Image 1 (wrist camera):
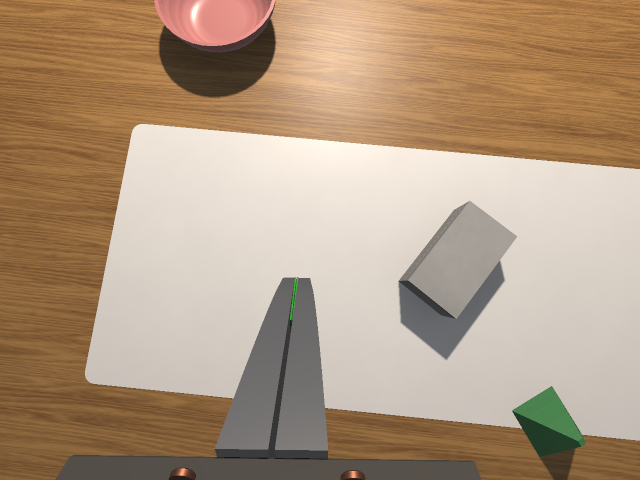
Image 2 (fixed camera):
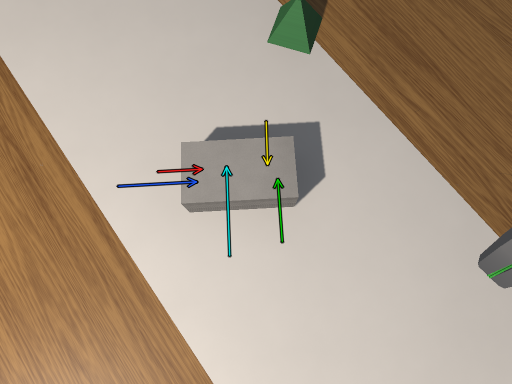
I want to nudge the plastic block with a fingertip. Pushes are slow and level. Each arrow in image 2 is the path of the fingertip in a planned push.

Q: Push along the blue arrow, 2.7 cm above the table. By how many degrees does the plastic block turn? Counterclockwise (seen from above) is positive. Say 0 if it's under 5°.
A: 0
